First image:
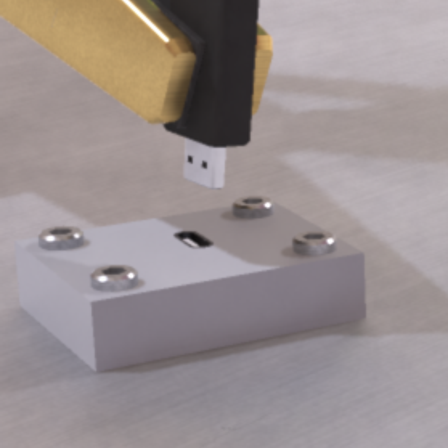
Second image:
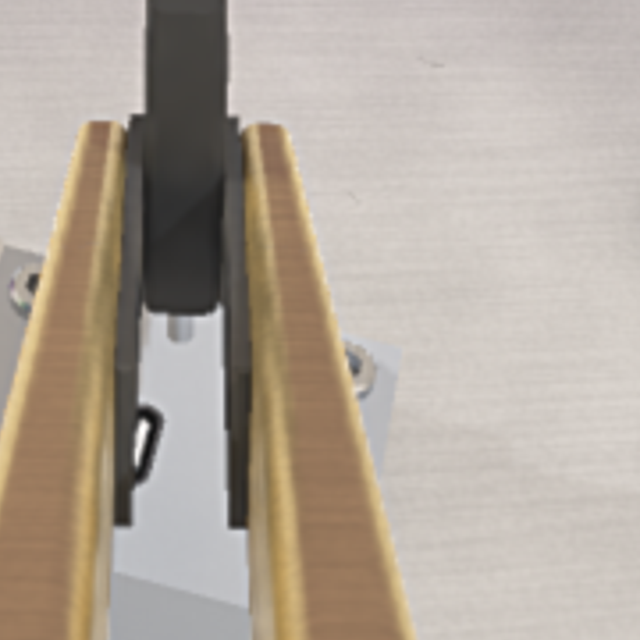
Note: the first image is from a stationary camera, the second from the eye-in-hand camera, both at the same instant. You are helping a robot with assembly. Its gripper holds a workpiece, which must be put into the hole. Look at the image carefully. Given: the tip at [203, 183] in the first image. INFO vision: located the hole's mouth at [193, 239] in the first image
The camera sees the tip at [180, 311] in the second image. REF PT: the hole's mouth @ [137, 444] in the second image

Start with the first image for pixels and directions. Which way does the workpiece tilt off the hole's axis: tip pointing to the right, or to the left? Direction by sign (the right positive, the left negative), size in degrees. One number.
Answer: -6
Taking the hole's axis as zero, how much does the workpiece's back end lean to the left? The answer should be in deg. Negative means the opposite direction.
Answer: -6
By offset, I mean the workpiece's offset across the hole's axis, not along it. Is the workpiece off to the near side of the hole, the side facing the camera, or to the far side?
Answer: near
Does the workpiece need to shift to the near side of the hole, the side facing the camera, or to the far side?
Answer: far
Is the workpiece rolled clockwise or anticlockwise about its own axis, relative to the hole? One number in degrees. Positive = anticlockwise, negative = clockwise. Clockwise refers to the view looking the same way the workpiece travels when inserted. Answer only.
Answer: 12
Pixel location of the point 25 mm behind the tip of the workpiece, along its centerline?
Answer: [213, 16]
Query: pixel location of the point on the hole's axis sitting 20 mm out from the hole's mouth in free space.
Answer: [185, 112]
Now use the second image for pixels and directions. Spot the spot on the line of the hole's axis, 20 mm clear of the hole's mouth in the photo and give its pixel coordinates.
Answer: [162, 311]
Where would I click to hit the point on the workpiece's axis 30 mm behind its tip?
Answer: [185, 76]
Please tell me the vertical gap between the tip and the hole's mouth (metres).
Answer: 0.0110 m
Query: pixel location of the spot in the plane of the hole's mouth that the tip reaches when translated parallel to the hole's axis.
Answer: [166, 382]
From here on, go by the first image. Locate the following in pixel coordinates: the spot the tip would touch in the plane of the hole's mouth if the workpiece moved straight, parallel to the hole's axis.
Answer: [207, 254]
